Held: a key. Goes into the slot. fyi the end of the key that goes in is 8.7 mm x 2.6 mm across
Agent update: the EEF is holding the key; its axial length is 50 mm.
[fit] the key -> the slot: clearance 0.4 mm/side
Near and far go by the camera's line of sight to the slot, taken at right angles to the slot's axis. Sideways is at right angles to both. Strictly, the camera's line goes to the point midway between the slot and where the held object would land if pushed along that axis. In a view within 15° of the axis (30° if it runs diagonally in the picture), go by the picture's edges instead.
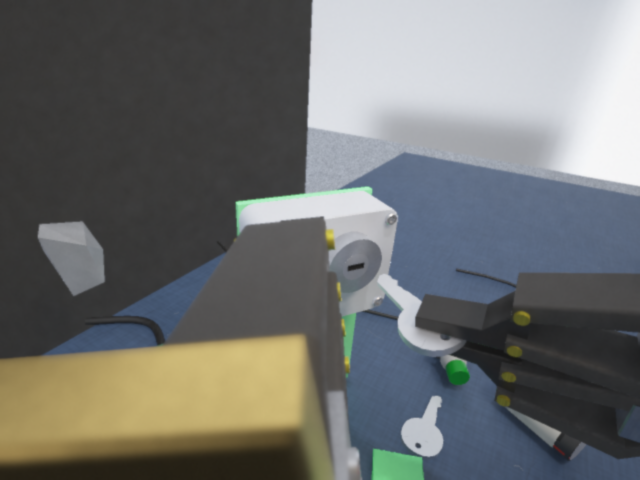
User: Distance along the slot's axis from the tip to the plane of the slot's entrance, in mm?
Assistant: 11.7 mm
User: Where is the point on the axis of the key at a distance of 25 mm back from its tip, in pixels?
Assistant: (413, 308)
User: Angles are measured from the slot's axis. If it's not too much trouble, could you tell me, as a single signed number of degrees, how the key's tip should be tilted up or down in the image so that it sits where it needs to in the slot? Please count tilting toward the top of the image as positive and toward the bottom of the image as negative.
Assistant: -2°
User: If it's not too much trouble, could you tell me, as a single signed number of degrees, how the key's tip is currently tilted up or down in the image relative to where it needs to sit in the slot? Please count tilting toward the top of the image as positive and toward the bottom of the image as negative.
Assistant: +2°
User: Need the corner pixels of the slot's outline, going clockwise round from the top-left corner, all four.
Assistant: (347, 265), (364, 262), (363, 268), (347, 271)
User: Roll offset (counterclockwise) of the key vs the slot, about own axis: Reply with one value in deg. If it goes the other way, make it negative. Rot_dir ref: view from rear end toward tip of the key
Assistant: 13
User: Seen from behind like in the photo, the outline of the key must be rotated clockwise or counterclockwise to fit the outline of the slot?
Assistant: clockwise
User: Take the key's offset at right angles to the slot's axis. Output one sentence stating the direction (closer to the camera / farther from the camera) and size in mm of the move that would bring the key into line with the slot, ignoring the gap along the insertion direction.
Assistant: Move it 5.6 mm closer to the camera.
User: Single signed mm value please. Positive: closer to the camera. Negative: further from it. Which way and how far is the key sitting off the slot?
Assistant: -5.6
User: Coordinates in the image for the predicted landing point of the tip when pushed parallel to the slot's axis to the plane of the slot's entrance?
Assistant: (369, 264)
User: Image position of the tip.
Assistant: (382, 276)
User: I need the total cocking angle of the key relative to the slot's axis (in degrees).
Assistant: 2
